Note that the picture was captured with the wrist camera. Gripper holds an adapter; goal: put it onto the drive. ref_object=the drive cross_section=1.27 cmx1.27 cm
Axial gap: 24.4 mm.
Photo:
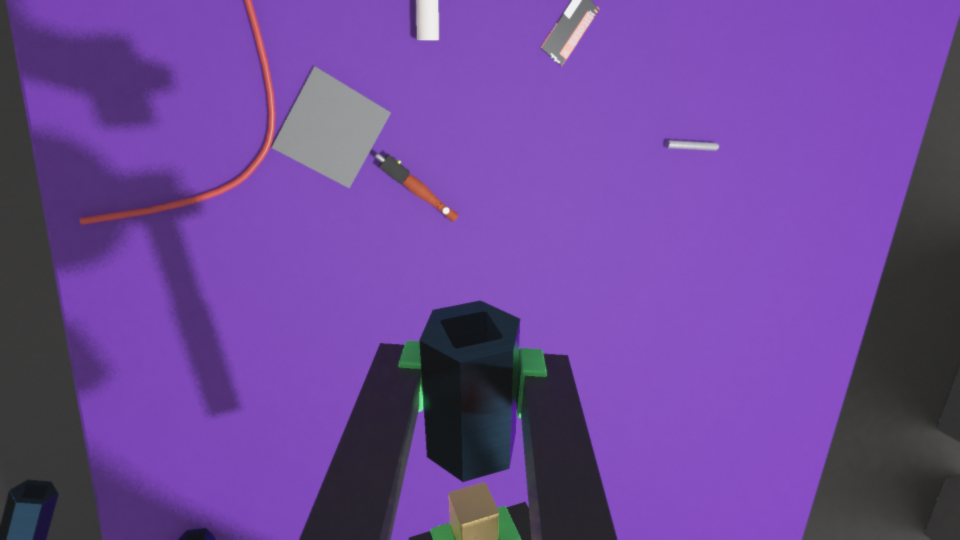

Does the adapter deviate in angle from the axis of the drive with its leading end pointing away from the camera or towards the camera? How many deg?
0°
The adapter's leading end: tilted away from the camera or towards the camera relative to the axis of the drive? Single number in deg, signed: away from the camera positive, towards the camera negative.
0
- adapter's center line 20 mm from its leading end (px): (471, 393)
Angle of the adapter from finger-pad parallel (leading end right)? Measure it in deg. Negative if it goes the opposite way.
3
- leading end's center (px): (472, 445)
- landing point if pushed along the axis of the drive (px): (473, 502)
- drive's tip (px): (473, 502)
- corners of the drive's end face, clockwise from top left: (447, 492), (485, 481), (499, 512), (460, 525)
